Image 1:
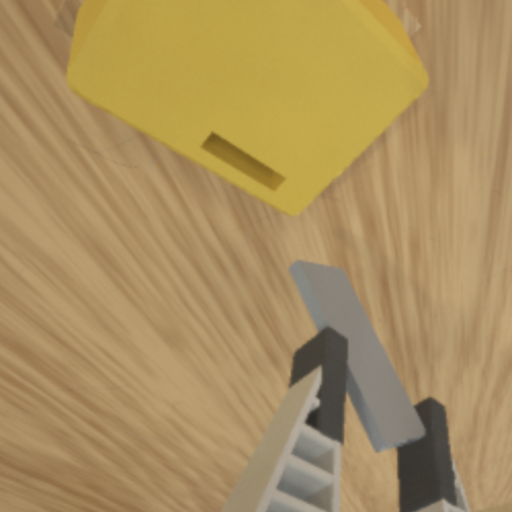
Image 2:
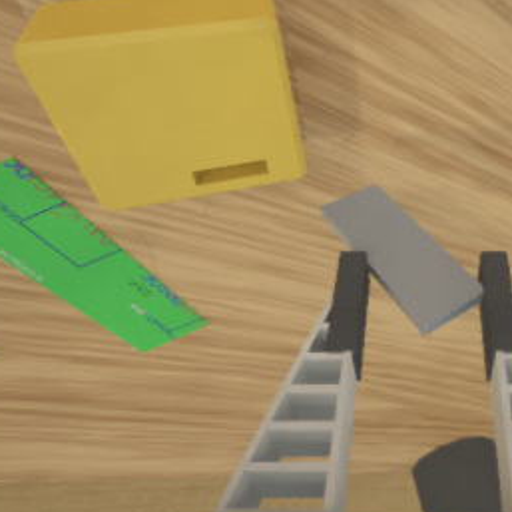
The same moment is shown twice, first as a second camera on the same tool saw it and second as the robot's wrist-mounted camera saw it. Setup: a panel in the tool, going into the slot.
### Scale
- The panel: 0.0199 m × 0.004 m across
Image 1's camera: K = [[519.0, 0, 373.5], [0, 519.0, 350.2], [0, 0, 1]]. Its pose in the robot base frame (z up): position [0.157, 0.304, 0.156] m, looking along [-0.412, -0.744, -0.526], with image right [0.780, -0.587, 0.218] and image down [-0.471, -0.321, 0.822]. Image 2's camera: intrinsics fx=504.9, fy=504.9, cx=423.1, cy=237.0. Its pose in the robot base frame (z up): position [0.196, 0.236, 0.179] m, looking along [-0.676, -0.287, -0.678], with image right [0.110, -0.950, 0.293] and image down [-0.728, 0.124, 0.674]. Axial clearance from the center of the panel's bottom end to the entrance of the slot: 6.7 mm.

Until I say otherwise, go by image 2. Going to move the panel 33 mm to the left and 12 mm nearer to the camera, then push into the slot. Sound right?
No. Swing the panel's back end 18° to the left, pivoting on its leading end. Then make that move, and slide it straight in.
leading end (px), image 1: [316, 268]
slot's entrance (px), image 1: [245, 163]
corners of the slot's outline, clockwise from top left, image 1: [212, 131], [286, 178], [274, 191], [199, 147]
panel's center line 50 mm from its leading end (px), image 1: [393, 424]
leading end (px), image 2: [348, 199]
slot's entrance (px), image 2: [231, 172]
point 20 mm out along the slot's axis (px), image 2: [233, 216]
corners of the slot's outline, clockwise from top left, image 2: [191, 172], [265, 159], [269, 173], [196, 185]
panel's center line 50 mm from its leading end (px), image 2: [443, 299]
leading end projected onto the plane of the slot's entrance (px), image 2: [344, 186]
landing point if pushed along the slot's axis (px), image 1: [313, 251]
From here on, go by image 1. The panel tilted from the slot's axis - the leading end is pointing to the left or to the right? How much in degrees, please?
left, 13°
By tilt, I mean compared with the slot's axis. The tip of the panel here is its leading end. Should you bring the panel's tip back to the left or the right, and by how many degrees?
The right, 13°
